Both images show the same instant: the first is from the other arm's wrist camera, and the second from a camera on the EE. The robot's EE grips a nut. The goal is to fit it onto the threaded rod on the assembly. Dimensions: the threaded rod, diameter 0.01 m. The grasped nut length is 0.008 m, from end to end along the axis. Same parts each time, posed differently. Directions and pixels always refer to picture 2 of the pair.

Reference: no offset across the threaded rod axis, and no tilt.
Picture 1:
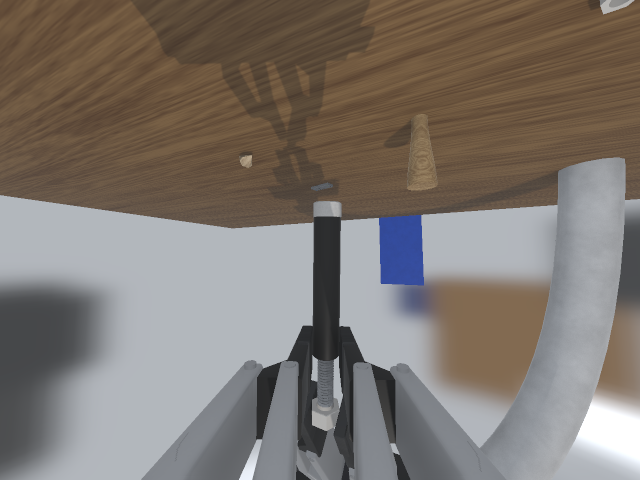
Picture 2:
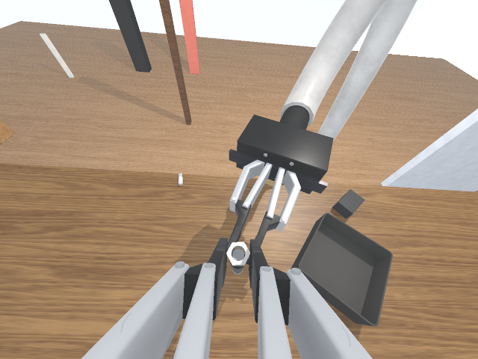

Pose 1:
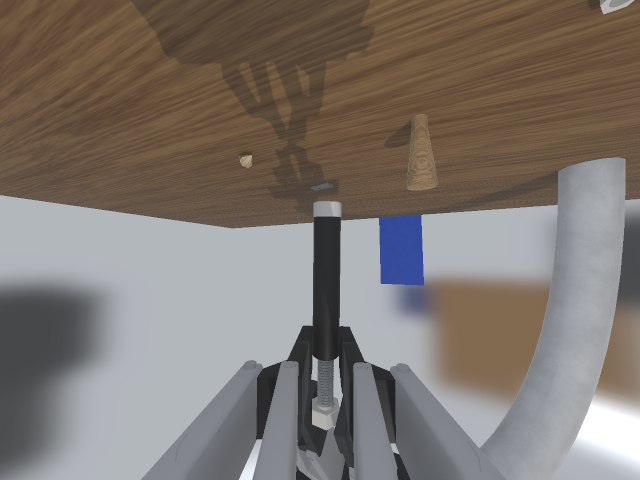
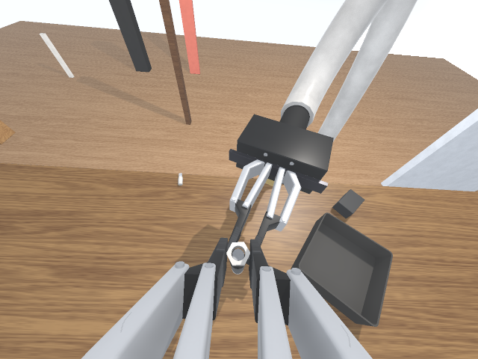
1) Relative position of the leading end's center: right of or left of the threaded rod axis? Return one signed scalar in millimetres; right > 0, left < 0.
0.1
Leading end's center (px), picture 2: (238, 254)
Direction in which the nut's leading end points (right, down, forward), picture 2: [-0.01, 0.52, 0.86]

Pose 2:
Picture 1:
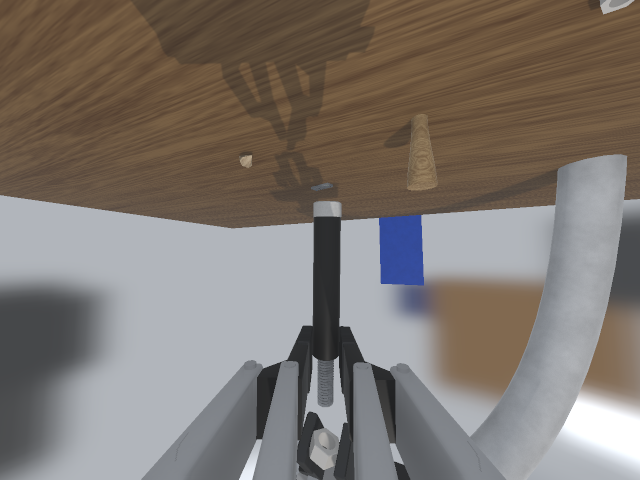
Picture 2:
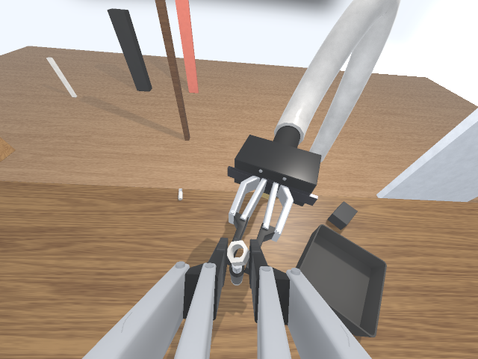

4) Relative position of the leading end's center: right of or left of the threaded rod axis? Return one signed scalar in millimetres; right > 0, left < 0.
2.2
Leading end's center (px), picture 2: (240, 255)
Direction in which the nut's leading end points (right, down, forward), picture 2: [0.29, 0.65, 0.70]

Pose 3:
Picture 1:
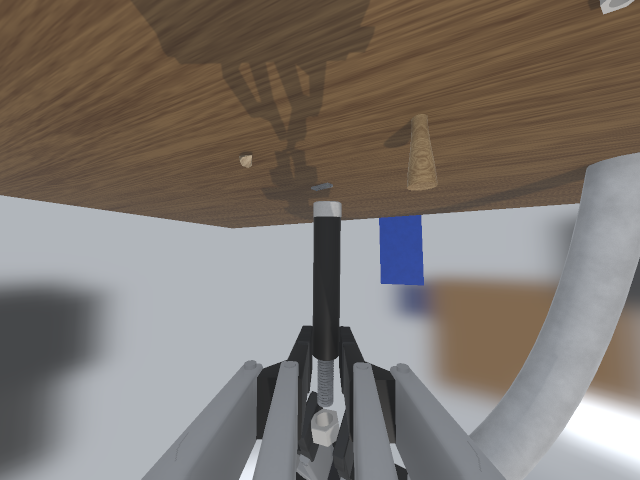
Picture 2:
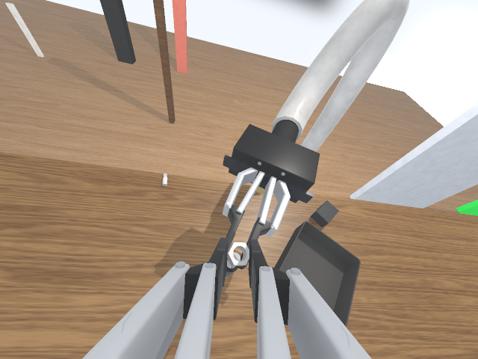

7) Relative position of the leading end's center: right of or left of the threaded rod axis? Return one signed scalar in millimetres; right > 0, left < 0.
0.1
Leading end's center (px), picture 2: (236, 254)
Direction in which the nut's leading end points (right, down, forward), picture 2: [-0.31, 0.47, 0.83]

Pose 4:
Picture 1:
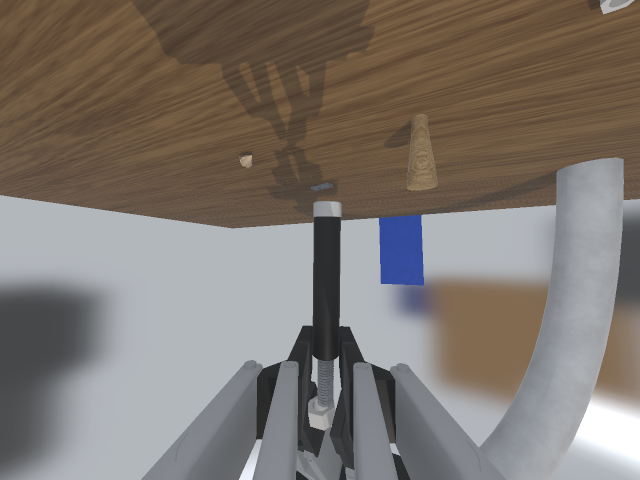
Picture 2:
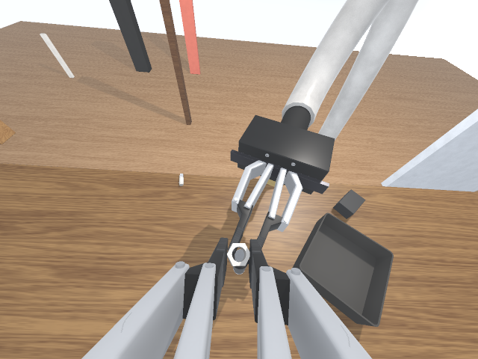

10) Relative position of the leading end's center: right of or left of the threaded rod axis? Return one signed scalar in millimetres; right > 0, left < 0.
-2.6
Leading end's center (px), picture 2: (237, 254)
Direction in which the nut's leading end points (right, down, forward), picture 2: [-0.14, 0.43, 0.89]
